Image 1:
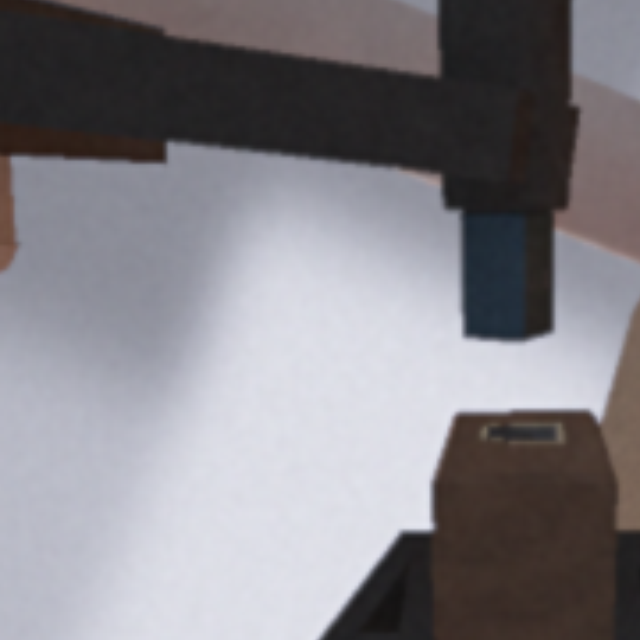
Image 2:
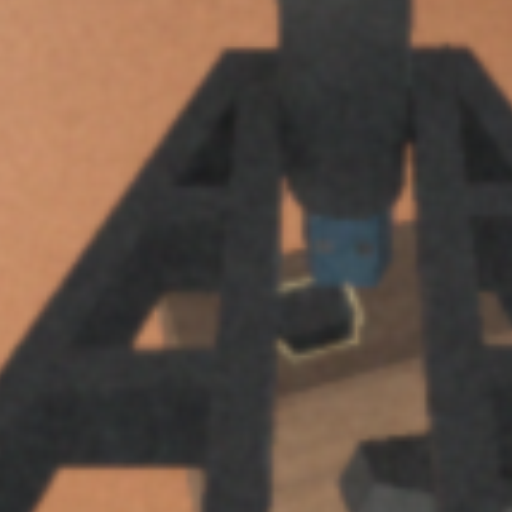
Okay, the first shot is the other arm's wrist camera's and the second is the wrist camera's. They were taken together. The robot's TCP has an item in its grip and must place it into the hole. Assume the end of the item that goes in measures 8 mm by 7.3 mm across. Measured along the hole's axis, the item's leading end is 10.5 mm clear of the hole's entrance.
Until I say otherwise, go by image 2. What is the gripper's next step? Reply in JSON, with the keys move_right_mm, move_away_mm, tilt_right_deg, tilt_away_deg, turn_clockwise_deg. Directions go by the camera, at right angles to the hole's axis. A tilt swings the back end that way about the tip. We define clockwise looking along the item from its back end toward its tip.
{"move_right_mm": -3.5, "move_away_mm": 0.7, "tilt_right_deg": 0, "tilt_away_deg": 0, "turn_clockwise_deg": -23}
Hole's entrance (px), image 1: [522, 432]
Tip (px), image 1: [506, 337]
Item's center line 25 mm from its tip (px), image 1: [505, 63]
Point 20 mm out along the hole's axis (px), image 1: [523, 237]
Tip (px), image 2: [347, 254]
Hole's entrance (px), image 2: [311, 316]
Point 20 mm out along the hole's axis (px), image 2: [306, 182]
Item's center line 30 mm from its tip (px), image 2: [346, 10]
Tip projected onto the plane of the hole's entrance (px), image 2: [348, 321]
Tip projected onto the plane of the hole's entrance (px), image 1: [506, 439]
